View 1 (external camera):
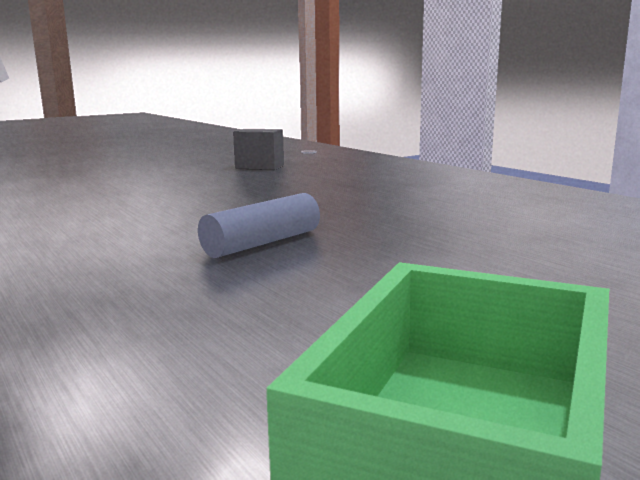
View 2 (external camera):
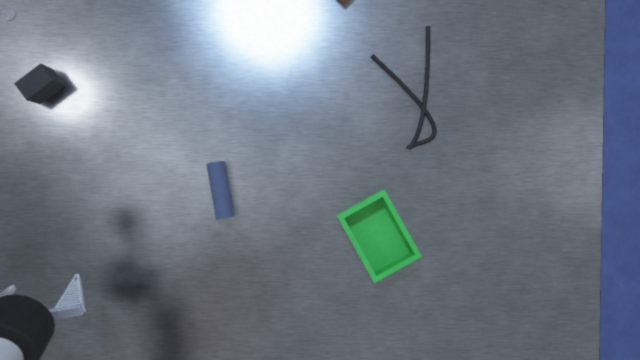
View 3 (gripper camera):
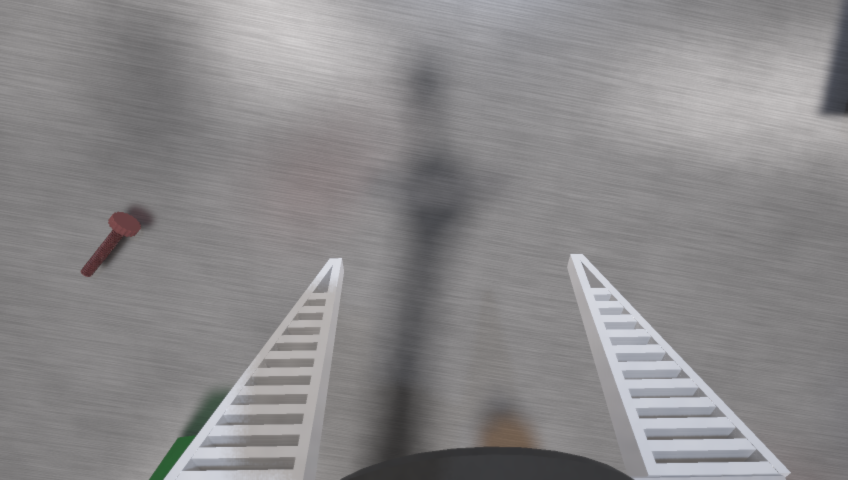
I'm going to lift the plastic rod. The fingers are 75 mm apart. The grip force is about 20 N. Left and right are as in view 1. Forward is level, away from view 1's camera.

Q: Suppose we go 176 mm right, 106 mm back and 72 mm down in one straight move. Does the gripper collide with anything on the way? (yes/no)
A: no
